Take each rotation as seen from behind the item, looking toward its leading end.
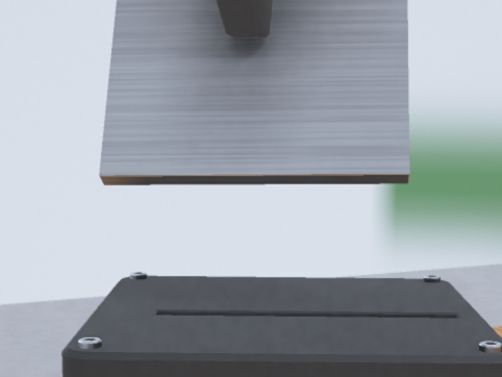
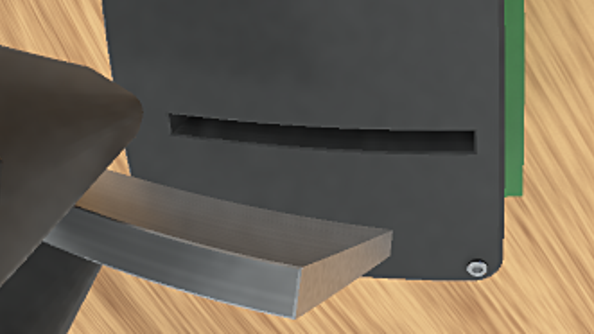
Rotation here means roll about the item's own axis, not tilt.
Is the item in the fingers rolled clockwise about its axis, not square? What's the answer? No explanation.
no
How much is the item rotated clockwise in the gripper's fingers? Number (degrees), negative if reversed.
-23.2
